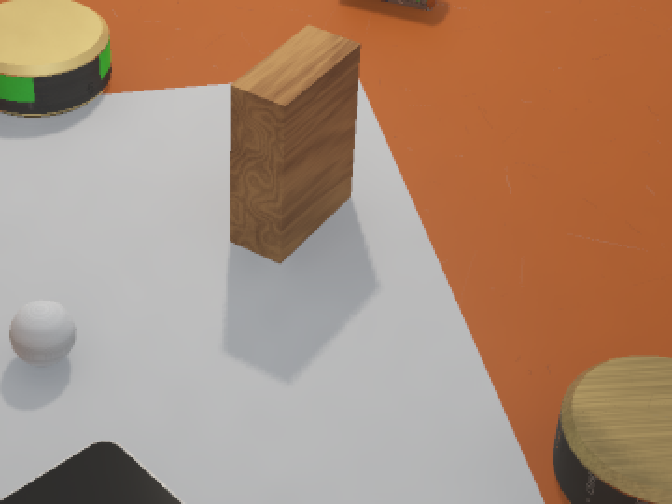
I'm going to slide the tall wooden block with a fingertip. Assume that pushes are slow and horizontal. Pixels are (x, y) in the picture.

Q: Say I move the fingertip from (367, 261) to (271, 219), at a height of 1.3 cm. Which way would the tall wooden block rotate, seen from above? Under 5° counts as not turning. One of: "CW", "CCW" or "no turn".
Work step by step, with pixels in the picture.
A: In the picture, it goes mostly left.
The center of mass is at (294, 144). Projected to the push's height, it's at (292, 199).
The push's line passes below the center of mass.
Pushing left, below the center of mass, turns it clockwise.
Answer: CW
